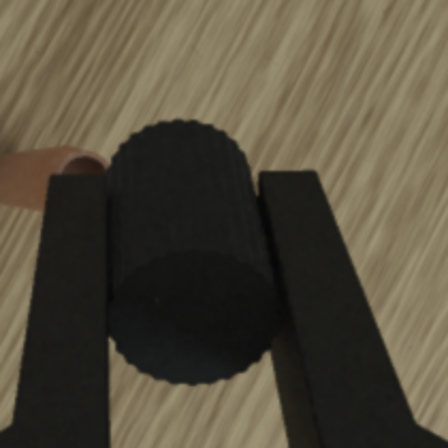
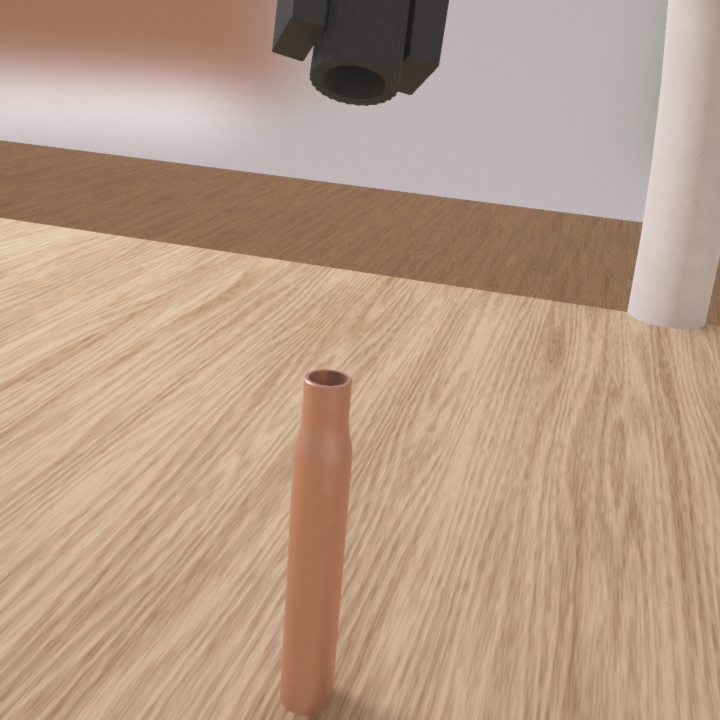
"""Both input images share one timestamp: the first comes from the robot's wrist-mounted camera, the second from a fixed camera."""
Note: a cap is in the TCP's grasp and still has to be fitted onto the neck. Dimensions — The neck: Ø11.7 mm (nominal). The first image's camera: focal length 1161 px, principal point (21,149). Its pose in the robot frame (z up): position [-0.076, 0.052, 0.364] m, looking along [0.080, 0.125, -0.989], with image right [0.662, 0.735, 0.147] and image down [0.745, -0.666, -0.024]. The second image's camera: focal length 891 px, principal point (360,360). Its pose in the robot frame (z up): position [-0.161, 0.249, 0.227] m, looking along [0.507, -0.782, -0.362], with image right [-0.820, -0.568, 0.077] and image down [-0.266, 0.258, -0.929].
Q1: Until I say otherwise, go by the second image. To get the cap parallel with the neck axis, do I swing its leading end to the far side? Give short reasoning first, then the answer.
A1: If it were straight, the cap would be seen about 86° from end-on
It's seen about 120° from end-on
Its tail end leans 120 - 86 = 34° to the far side, so its leading end points to the near side
So: yes
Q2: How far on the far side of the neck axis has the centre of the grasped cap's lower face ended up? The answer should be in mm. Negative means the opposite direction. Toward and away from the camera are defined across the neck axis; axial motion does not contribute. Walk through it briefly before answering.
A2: Leading end at (354,82), neck at (328,377)
Gap along the axis ≈ 68.9 mm
Pushed straight on, it lands at (333,377)
Its miss has a component of 0.4 px to the far side
Scale that way ≈ 1.58 px/mm
Offset = 0.4 / 1.58 = 0.3 mm
So: 0.3
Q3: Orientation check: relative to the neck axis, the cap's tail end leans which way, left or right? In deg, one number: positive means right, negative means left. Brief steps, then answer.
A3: Leading end at (354,82)
10 mm back along its center line: (359,41)
If it were straight, that would be at (358,33)
The difference has a component of 2.6 px right
At about 4.67 px/mm, that's 2.6 / 4.67 = 0.6 mm
Its tail end leans asin(0.6 / 10) = 3° that way, so its leading end points left
So: 3
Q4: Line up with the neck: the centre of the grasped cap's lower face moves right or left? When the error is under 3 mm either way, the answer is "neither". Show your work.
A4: Leading end at (354,82), neck at (328,377)
Gap along the axis ≈ 68.9 mm
Pushed straight on, it lands at (333,377)
Its miss has a component of 5.3 px right
Scale that way ≈ 4.12 px/mm
Offset = 5.3 / 4.12 = 1.3 mm
So: neither
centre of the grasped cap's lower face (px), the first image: (177,182)
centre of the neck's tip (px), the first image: (84,180)
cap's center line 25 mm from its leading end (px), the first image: (190,296)
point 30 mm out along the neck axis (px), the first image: (120,181)
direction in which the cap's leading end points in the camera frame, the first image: [0.06, -0.51, 0.86]
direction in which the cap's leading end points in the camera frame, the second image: [-0.12, 0.97, -0.22]
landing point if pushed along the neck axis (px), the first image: (78,180)
